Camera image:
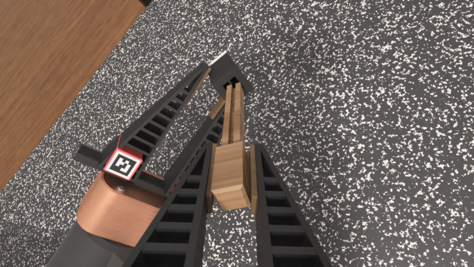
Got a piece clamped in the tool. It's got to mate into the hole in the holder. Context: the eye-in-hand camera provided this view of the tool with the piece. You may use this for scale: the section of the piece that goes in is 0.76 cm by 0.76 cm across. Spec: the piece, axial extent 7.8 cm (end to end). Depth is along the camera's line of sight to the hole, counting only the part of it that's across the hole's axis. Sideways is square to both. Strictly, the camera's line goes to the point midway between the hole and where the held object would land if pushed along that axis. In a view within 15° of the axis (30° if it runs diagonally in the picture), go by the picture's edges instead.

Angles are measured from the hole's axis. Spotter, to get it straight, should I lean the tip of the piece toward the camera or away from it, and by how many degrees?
Away from the camera, 2°
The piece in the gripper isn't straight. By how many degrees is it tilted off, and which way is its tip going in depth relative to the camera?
2°, tip toward the camera
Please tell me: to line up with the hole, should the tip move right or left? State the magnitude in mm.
Left, 0.3 mm
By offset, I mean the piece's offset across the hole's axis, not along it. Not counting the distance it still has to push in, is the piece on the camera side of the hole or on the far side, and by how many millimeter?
On the far side, 1.8 mm.
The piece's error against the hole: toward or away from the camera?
Away
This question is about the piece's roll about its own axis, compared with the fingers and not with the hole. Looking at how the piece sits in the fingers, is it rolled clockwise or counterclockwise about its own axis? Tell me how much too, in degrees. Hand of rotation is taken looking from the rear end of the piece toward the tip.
Counterclockwise, 18°
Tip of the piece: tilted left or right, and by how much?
Right by 14°
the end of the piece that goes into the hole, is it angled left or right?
right
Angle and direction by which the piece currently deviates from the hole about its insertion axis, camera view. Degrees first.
20° clockwise
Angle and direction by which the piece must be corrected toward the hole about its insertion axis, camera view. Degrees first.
20° counterclockwise
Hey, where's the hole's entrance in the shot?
[233, 86]
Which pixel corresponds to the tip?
[235, 90]
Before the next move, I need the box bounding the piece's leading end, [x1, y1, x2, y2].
[227, 82, 243, 97]
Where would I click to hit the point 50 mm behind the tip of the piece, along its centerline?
[233, 146]
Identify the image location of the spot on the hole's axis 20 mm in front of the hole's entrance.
[240, 99]
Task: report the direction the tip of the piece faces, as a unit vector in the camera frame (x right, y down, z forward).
[0.02, -0.59, 0.81]
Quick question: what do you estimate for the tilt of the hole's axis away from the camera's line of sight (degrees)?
21°
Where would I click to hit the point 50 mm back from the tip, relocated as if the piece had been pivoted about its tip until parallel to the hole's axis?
[257, 130]
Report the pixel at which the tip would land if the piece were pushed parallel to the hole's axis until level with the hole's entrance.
[235, 89]
